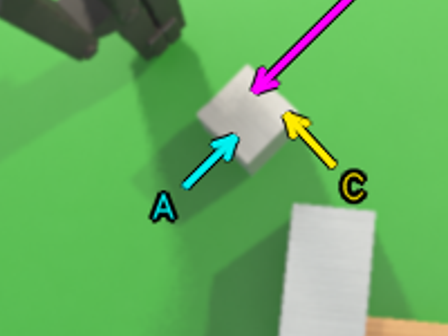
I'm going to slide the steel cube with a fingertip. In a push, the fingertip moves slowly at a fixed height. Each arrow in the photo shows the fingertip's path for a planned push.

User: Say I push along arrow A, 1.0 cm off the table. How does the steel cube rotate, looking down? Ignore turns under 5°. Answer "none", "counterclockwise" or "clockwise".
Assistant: none
